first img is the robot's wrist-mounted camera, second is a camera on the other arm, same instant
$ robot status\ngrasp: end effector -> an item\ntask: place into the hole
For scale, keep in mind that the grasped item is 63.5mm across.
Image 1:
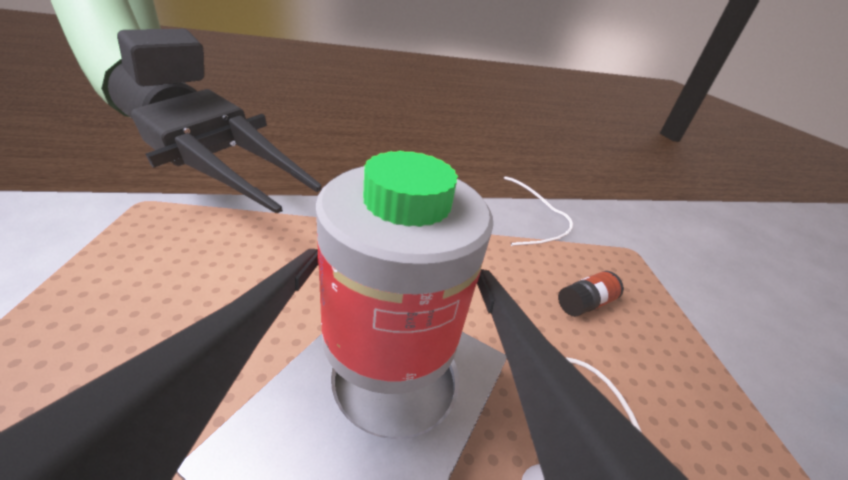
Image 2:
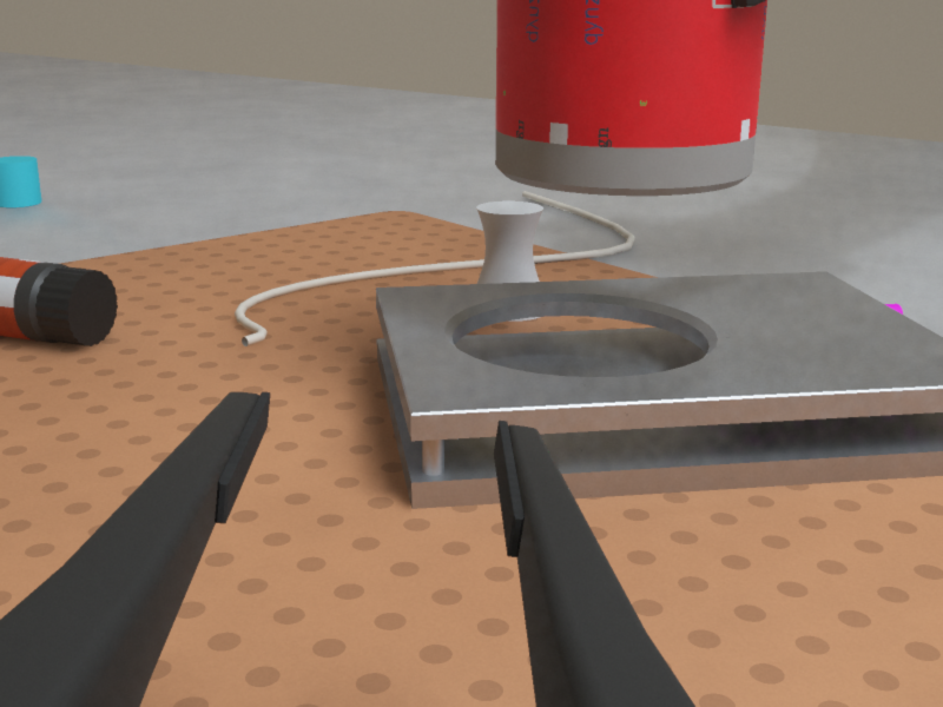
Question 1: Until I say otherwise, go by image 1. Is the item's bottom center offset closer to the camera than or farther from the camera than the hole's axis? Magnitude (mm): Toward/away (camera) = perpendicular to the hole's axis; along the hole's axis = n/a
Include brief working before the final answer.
Image 1: bottom at (390, 334), hole at (396, 373)
Image 2: bottom at (621, 173), hole at (579, 330)
Let g be the gap along the axis, d the offset away from image 1's camera, and s the offset to the right in image 1
s ≈ -5.6 mm
In image 1 it looks 17.1 mm out along the axis: 0.55 g + 0.83 d + 0.02 s = 17.1
In image 2 it looks 39.8 mm out along the axis: 0.95 g - 0.21 d + 0.23 s = 39.8
Solving: g = 41.7 mm, d = -6.9 mm
Answer: 6.9 mm closer

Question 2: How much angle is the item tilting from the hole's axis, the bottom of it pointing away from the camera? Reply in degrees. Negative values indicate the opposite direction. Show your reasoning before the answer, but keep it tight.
If it were straight, the item would be seen about 39° from end-on
It's seen about 39° from end-on
Its tail end leans 39 - 39 = 0°
Answer: 0

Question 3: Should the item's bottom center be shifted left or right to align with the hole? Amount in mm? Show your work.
Bottom at (390, 334), hole at (396, 373)
Gap along the axis ≈ 41.7 mm
Pushed straight in, it lands at (384, 383)
Its miss has a component of 10.2 px left
Scale that way ≈ 1.82 px/mm
Offset = 10.2 / 1.82 = 5.6 mm
Answer: 5.6 mm right
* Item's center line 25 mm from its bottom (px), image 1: (395, 297)
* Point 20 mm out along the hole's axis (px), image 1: (399, 351)
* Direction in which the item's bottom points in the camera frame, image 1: [-0.13, 0.79, 0.59]
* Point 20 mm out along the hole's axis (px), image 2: (582, 256)
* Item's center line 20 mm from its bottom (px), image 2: (625, 92)
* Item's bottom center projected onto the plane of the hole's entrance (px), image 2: (613, 331)

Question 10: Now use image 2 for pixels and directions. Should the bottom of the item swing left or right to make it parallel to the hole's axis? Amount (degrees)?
0°
